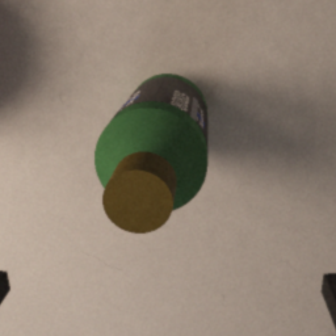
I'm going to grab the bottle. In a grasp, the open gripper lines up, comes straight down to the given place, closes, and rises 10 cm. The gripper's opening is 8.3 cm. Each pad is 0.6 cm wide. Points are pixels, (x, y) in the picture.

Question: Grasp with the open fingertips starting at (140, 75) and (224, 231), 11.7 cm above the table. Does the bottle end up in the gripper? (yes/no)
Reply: no
